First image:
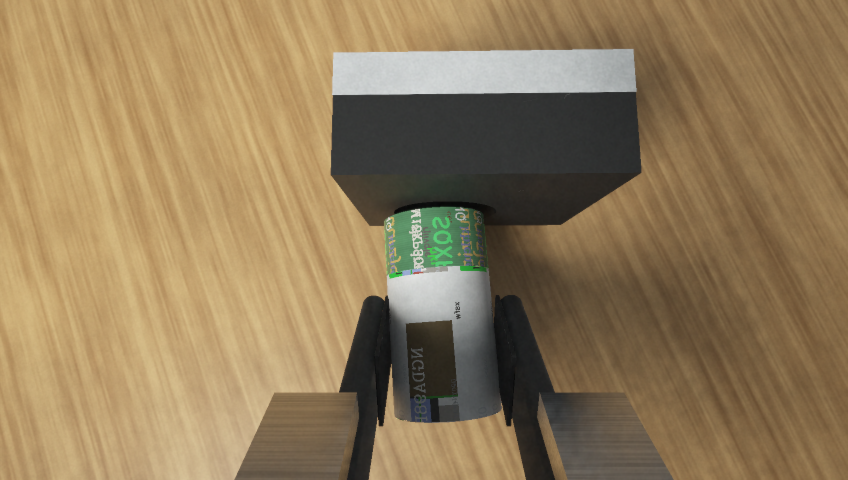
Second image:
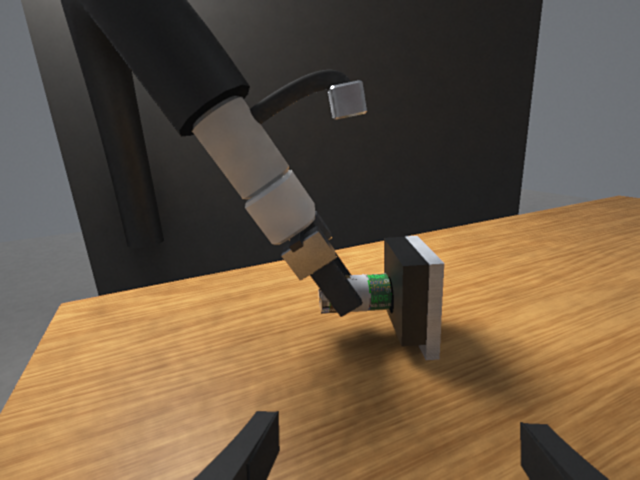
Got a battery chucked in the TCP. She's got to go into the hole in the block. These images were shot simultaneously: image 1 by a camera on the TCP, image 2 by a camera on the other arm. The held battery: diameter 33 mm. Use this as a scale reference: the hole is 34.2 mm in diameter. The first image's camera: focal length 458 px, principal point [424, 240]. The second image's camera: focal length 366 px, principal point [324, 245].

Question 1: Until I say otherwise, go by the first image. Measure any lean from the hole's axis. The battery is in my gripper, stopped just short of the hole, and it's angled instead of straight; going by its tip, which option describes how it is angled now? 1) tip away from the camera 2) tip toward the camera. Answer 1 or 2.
1

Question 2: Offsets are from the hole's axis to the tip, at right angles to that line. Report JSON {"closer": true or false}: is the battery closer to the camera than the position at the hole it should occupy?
{"closer": true}

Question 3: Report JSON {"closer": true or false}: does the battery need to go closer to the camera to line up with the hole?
{"closer": false}

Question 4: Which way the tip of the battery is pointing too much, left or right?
It points too much to the left.

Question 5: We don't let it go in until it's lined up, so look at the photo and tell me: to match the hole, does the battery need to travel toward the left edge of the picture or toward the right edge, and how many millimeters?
Toward the right edge, 3.8 mm
